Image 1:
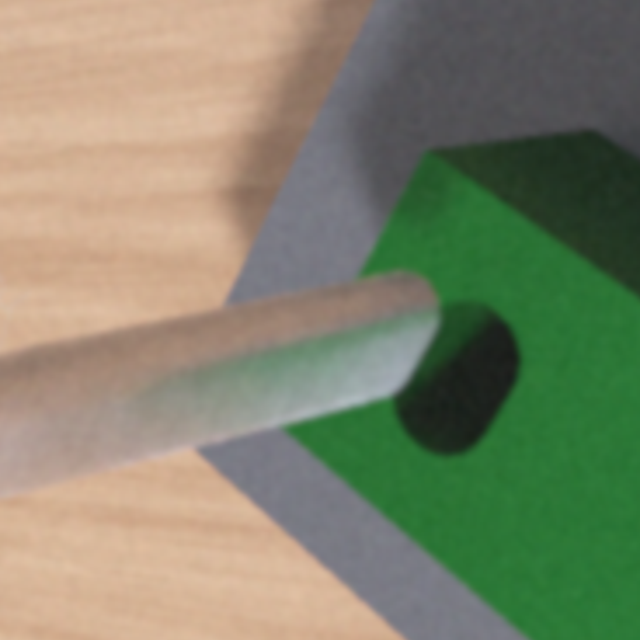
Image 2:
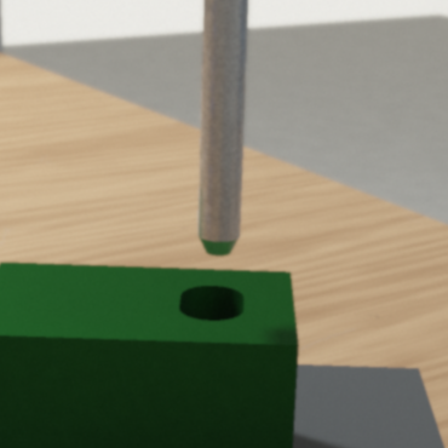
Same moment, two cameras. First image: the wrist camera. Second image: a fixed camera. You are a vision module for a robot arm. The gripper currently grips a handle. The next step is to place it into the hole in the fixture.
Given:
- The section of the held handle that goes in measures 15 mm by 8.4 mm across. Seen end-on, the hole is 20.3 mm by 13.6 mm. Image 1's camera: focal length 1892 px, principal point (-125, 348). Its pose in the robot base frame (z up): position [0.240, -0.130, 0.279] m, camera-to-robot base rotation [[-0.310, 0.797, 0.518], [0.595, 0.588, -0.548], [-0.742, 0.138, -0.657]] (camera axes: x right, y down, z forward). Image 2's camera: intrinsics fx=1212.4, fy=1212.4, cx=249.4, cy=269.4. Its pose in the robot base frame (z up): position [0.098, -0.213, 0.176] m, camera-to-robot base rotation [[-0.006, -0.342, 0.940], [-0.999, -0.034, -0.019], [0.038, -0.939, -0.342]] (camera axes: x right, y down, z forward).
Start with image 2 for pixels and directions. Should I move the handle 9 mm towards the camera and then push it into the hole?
Not yet. That move goes the wrong way. Shift the handle 9 mm away from the camera. Then slide it straight in.
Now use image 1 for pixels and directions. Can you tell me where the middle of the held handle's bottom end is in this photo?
(411, 329)
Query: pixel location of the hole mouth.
(454, 379)
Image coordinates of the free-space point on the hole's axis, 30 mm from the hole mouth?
(305, 420)
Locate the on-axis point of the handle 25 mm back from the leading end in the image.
(276, 360)
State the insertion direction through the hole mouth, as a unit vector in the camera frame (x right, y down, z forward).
[0.74, -0.14, 0.66]
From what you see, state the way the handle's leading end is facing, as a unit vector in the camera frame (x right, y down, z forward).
[0.74, -0.14, 0.66]
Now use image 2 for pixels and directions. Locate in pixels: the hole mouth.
(211, 302)
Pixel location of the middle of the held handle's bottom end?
(218, 248)
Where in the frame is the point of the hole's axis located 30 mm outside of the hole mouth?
(216, 165)
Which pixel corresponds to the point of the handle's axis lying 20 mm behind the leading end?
(221, 151)
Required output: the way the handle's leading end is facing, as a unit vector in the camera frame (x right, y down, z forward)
[-0.04, 0.94, 0.34]
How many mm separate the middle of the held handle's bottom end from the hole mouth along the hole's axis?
15 mm
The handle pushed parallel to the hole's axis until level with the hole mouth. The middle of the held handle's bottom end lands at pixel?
(216, 318)
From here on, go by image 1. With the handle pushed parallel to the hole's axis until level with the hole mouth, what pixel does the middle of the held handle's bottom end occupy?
(483, 311)
